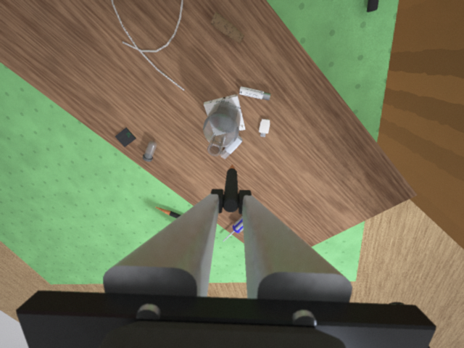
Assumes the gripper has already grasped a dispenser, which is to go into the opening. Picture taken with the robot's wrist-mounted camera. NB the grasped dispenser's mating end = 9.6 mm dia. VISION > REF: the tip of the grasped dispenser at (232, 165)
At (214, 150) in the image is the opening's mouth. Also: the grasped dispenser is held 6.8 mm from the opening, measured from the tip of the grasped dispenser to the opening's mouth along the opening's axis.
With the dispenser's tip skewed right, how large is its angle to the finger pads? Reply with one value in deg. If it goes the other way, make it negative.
0

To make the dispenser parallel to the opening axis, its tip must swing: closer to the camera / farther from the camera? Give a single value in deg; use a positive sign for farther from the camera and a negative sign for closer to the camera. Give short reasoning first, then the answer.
If it were straight, the dispenser would be seen about 35° from end-on
It's seen about 14° from end-on
Its tail end leans 35 - 14 = 21° closer to the camera, so its tip points farther from the camera
Answer: -21

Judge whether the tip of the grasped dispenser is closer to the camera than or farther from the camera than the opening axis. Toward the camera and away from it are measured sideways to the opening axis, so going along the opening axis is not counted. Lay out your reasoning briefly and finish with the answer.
Tip at (232, 165), opening at (214, 150)
Gap along the axis ≈ 6.8 mm
Pushed straight in, it lands at (232, 161)
Its miss has a component of 7.1 px farther from the camera
Scale that way ≈ 0.72 px/mm
Offset = 7.1 / 0.72 = 9.9 mm
Answer: Farther

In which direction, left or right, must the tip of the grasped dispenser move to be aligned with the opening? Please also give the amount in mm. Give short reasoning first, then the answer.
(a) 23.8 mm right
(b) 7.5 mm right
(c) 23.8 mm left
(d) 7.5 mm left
Tip at (232, 165), opening at (214, 150)
Gap along the axis ≈ 6.8 mm
Pushed straight in, it lands at (232, 161)
Its miss has a component of 20.5 px right
Scale that way ≈ 0.86 px/mm
Offset = 20.5 / 0.86 = 23.8 mm
Answer: c
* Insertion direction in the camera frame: [0.09, -0.60, 0.80]
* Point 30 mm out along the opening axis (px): (209, 164)
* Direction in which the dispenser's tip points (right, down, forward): [0.01, -0.28, 0.96]
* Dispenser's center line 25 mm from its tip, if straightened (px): (230, 178)
